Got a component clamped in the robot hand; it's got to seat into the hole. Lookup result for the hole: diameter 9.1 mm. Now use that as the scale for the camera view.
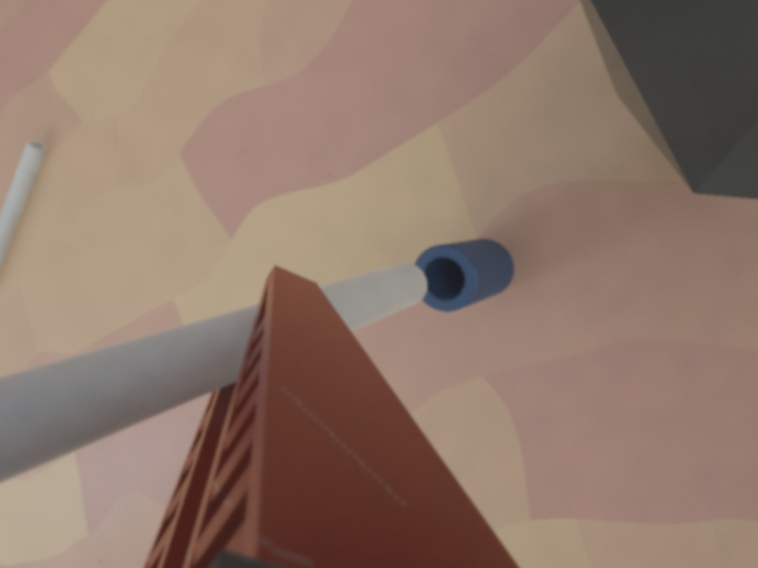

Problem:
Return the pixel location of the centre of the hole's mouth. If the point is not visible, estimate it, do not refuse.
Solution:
(443, 278)

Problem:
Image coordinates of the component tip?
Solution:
(406, 283)

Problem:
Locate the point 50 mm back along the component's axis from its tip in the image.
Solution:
(241, 342)

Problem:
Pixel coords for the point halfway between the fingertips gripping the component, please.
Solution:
(274, 309)

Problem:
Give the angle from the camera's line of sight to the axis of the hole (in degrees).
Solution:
23°

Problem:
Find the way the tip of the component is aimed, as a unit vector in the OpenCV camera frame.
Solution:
[0.60, -0.06, 0.80]

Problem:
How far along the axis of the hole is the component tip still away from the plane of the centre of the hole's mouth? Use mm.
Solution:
14.6 mm

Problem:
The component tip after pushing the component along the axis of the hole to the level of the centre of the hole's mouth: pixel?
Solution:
(436, 276)

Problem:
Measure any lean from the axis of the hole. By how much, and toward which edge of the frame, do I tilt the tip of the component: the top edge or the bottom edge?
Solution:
2° toward the bottom edge

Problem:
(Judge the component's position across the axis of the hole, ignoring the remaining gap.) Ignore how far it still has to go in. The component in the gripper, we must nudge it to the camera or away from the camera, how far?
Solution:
To the camera, 1.4 mm.

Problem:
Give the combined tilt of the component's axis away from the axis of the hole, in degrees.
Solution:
2°

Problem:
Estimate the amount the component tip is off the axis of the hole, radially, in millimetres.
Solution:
1.6 mm
